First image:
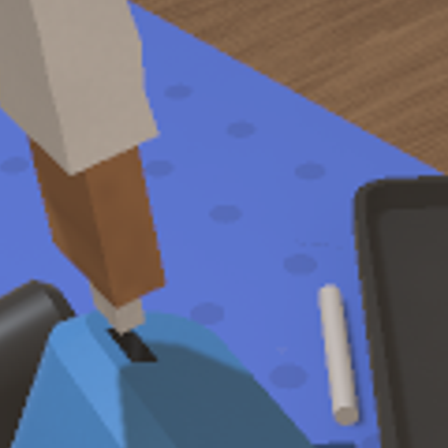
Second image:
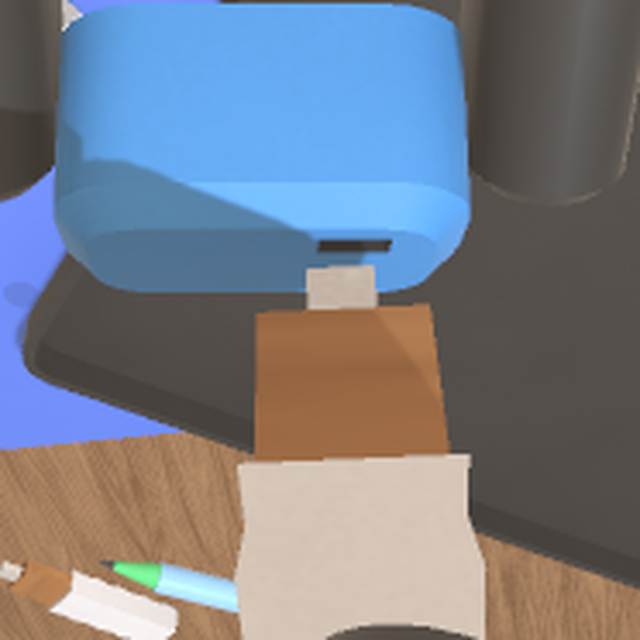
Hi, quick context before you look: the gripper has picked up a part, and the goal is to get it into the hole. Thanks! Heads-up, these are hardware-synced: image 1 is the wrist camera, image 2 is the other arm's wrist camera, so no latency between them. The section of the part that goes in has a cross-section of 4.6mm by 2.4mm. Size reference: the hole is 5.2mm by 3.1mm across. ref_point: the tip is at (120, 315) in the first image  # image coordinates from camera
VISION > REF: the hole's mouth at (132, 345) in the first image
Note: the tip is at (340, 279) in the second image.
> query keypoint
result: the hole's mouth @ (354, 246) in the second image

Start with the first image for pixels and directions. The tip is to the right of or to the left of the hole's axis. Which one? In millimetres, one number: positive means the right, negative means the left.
-2
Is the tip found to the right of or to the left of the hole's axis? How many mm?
2 mm left
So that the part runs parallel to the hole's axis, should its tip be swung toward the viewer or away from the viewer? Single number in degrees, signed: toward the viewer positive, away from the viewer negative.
19
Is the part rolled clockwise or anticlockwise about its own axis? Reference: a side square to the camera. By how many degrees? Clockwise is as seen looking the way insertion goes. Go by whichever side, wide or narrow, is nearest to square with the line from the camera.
Unclear from this view: probably between 5° clockwise and 27° anticlockwise. A closer look or another angle would help.
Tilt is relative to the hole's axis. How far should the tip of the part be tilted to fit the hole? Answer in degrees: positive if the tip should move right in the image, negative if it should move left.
-25°
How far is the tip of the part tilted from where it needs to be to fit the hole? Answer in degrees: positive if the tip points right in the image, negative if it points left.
+25°
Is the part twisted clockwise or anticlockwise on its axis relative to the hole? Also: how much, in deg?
4° anticlockwise
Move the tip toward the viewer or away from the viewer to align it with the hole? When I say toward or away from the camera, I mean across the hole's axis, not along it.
Away
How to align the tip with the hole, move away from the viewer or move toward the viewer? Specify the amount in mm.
3 mm away
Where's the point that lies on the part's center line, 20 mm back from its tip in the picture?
(75, 118)
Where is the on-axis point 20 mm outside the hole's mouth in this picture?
(207, 139)
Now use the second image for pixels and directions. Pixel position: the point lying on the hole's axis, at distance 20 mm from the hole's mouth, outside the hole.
(359, 527)
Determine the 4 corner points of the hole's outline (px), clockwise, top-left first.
(318, 238), (392, 238), (388, 253), (316, 253)
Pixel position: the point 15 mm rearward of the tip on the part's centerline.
(350, 441)
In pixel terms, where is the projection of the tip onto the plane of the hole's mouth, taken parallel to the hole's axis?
(339, 230)
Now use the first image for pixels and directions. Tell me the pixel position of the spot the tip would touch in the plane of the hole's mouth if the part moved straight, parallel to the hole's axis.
(107, 351)
